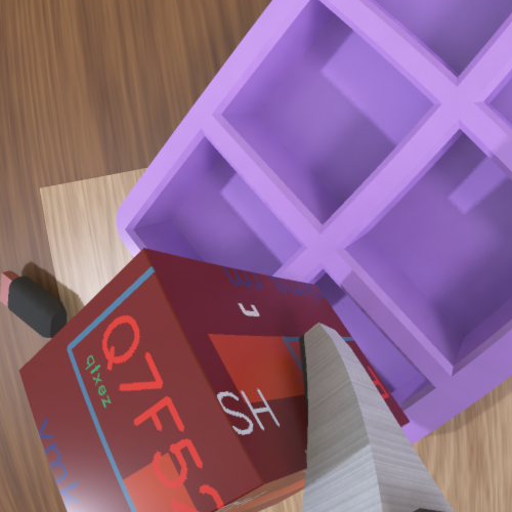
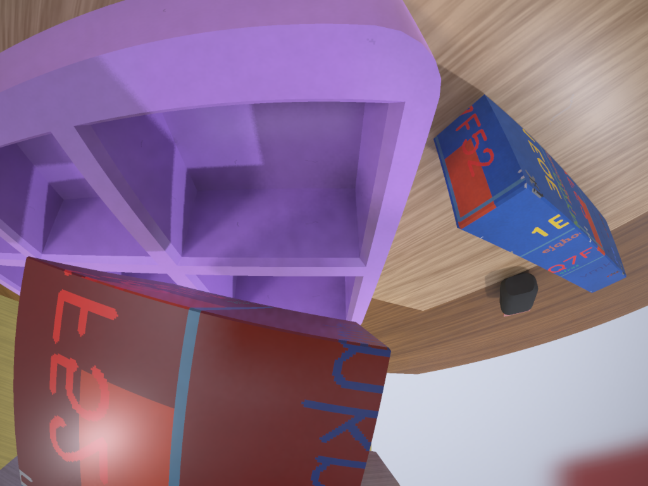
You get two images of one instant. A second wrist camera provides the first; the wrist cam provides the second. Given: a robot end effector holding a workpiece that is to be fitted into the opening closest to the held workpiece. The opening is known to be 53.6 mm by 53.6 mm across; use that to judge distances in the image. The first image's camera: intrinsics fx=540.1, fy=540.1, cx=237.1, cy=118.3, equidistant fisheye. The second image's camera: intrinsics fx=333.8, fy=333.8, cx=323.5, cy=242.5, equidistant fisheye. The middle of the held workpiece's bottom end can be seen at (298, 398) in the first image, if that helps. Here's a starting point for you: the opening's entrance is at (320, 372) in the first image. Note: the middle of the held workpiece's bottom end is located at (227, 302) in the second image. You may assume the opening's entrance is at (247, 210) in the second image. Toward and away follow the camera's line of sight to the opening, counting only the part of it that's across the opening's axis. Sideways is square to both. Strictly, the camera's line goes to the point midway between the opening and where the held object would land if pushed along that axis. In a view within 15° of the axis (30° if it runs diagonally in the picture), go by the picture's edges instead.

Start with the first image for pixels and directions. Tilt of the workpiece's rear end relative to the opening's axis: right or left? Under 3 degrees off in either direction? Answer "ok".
left

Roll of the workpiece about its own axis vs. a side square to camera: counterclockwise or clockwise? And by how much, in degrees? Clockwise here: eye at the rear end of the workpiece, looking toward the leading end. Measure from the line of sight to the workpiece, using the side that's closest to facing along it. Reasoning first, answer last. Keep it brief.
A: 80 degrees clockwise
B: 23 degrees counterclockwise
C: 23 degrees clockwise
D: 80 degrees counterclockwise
Across its leading end, its midline runs from (259, 332) to (341, 467)
Square to the camera, that would run from (284, 319) to (312, 476)
So it's rolled about 23° counterclockwise
Final answer: B

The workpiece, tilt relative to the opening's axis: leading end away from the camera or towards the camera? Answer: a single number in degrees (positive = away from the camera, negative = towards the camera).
13

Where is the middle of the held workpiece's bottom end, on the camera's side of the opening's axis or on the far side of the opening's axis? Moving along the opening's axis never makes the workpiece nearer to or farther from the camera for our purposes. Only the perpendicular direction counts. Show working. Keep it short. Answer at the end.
The first image: leading end at (298, 398), opening at (320, 372)
The second image: leading end at (227, 302), opening at (247, 210)
Let g be the gap along the axis, d the offset away from the first image's camera, and s the offset to the right in the first image
s ≈ 0.7 mm
In the first image it looks 10.8 mm out along the axis: 0.56 g + 0.83 d = 10.8
In the second image it looks 17.6 mm out along the axis: 0.83 g - 0.22 d - 0.51 s = 17.6
Solving: g = 21.3 mm, d = -1.3 mm
Final answer: camera's side

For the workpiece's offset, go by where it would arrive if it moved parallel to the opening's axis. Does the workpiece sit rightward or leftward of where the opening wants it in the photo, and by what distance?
Rightward, 0.7 mm

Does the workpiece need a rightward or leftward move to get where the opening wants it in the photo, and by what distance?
Leftward, 0.7 mm
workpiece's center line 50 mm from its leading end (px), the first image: (195, 413)
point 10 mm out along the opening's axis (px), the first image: (309, 384)
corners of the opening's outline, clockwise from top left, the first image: (228, 354), (320, 270), (427, 387), (319, 458)
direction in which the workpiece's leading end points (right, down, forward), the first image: [0.58, 0.34, 0.74]
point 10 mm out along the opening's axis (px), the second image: (242, 250)
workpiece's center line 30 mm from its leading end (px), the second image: (206, 445)
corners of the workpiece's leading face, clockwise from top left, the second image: (26, 255), (172, 283), (357, 322), (391, 348)
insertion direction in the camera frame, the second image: [0.00, -0.87, 0.49]
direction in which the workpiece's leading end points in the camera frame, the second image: [0.18, -0.97, 0.17]
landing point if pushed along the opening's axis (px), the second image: (240, 209)
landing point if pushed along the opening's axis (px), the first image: (324, 371)

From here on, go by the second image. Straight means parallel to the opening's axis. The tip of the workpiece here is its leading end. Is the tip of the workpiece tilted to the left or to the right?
The tip is tilted to the right.

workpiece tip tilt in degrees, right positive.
5

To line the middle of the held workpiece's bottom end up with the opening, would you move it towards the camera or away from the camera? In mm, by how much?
0.0 mm
